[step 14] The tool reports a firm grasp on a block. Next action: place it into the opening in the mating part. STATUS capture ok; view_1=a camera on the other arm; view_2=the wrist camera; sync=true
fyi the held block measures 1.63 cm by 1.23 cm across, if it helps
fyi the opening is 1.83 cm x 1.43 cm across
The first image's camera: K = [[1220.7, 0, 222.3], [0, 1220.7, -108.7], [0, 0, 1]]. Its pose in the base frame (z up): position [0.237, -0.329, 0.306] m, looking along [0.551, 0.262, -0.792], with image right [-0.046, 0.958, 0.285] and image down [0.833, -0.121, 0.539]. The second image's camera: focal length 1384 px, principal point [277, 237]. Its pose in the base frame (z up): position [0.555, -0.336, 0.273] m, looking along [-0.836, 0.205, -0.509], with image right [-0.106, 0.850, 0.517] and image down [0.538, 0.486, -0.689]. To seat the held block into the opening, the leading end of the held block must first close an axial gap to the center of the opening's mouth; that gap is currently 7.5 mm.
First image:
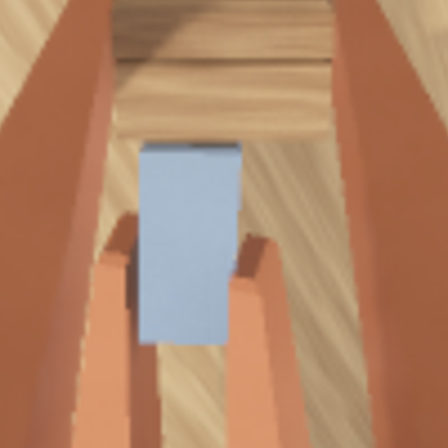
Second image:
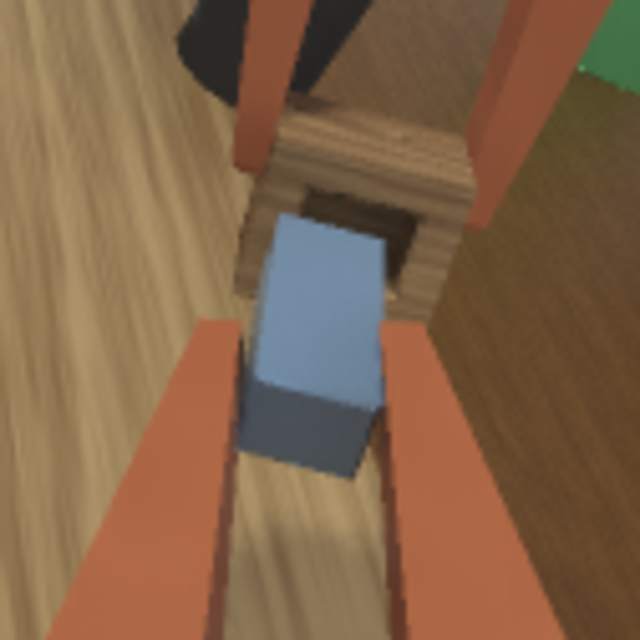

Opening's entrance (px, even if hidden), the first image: [222, 87]
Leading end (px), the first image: [191, 125]
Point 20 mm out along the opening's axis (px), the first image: [222, 185]
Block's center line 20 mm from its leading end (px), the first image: [189, 217]
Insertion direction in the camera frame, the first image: [0.00, -0.90, -0.44]
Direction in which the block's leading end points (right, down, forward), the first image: [0.03, -0.88, -0.47]
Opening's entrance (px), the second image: [352, 243]
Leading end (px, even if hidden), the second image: [321, 258]
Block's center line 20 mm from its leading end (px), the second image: [314, 326]
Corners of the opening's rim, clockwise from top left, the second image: [308, 189], [421, 218], [394, 296], [284, 268]
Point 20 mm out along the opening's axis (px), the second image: [355, 305]
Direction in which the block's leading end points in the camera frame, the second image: [0.07, -0.47, 0.88]
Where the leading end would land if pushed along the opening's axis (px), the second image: [321, 236]
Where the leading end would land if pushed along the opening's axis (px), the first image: [191, 86]
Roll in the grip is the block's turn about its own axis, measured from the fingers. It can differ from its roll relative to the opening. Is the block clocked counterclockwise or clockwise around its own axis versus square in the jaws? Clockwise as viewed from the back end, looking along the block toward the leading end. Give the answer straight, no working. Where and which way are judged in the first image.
Clockwise
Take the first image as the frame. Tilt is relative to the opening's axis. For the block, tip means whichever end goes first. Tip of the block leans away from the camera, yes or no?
No
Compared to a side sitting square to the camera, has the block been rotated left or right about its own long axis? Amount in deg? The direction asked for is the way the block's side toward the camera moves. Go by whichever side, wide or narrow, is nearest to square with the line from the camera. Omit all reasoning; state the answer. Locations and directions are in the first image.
0.5° left
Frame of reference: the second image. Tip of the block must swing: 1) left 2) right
1
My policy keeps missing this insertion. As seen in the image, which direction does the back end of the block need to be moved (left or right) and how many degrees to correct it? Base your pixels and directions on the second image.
Right, 2.6 degrees
